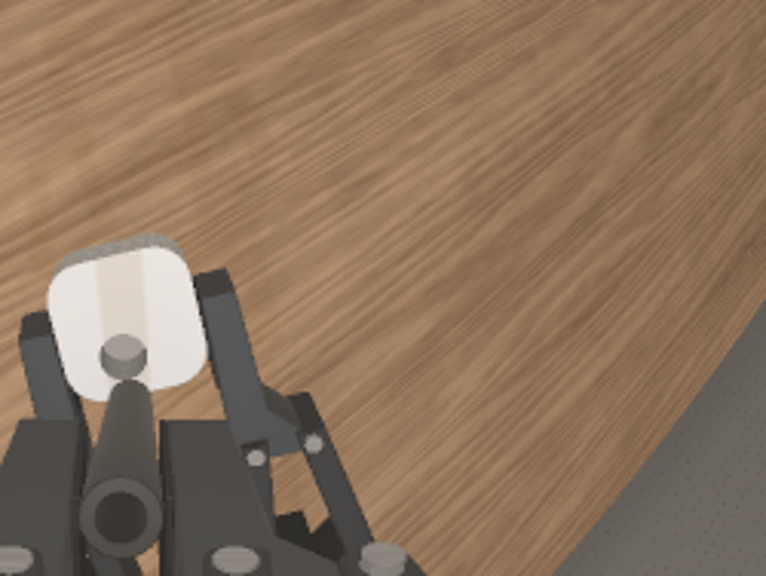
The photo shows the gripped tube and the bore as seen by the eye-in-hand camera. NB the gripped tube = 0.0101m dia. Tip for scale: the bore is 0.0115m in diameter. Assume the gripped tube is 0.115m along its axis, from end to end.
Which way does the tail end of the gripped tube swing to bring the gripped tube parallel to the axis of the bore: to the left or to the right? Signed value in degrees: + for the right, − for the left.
1

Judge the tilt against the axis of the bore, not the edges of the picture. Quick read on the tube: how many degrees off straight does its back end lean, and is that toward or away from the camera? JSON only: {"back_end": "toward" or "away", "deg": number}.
{"back_end": "toward", "deg": 12}

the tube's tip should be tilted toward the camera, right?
yes

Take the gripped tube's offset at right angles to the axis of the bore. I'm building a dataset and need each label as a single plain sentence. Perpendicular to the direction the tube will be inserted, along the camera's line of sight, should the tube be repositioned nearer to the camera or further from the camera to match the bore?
It should be repositioned nearer to the camera.

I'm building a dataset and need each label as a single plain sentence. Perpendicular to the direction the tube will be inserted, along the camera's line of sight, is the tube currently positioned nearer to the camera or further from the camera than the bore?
It is positioned further from the camera.
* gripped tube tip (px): [130, 400]
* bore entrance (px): [123, 357]
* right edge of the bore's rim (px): [147, 357]
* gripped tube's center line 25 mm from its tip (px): [129, 415]
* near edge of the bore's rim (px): [123, 334]
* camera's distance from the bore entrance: 23.5 cm
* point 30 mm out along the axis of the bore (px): [122, 396]
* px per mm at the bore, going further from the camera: 4.1

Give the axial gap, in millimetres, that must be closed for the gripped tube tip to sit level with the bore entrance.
Can't tell exactly at this size: about 0 to 24 mm. A closer look would help.
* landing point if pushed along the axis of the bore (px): [130, 389]
